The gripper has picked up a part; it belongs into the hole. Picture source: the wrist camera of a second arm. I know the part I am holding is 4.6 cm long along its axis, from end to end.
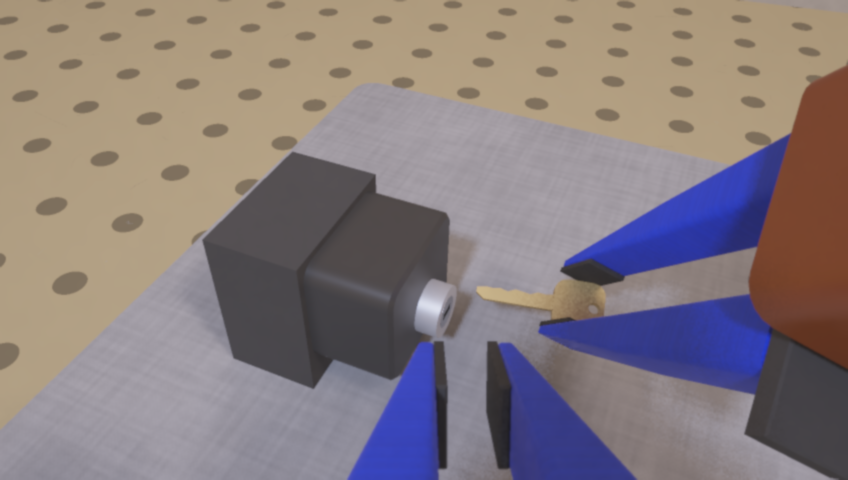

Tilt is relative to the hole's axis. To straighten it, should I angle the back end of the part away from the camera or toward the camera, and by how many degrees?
Toward the camera, 12 degrees
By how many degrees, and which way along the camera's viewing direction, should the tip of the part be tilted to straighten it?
12° away from the camera
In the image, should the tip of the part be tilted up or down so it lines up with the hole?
up
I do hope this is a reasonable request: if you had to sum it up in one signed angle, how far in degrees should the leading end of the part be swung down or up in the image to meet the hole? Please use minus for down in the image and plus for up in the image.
+8°
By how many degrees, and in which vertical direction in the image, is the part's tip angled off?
8° down
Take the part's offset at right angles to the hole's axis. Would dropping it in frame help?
Yes
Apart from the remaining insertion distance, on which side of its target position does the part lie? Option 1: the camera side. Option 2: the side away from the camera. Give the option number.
2
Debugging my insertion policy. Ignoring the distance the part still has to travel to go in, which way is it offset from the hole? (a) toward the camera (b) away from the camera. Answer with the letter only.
b
